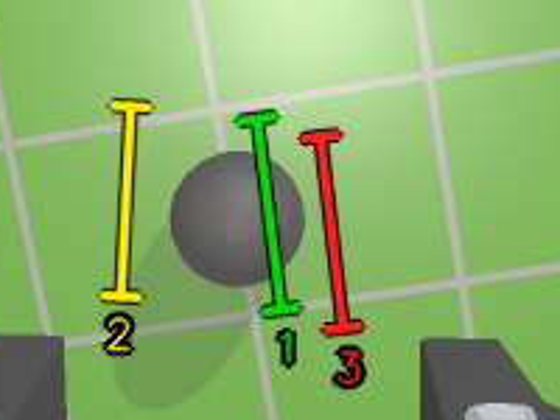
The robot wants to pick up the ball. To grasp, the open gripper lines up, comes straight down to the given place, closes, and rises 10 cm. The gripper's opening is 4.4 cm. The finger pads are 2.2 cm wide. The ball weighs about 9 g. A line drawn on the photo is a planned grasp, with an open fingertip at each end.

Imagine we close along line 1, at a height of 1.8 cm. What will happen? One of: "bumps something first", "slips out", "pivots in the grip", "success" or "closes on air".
success
